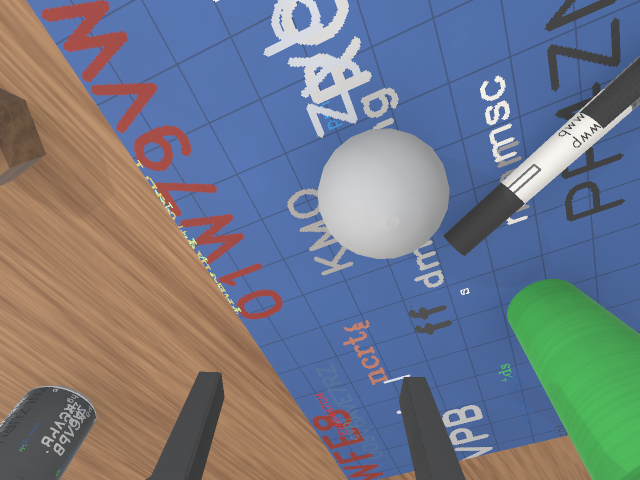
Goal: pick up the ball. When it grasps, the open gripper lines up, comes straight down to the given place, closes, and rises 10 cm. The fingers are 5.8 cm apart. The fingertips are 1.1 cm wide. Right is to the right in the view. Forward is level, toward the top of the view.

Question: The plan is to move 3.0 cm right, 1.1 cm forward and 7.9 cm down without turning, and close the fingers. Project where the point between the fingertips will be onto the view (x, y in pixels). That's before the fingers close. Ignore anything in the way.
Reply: (374, 242)

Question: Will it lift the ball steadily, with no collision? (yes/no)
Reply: no

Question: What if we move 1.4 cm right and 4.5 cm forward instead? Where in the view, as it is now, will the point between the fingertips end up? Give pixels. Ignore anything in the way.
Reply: (361, 270)

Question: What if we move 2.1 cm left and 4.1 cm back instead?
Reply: (256, 461)

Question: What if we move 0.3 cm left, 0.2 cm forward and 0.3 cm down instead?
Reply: (303, 374)

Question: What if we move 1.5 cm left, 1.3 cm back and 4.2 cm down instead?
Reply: (280, 329)

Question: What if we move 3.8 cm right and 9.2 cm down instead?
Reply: (384, 249)

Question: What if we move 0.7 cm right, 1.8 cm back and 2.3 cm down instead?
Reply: (330, 371)
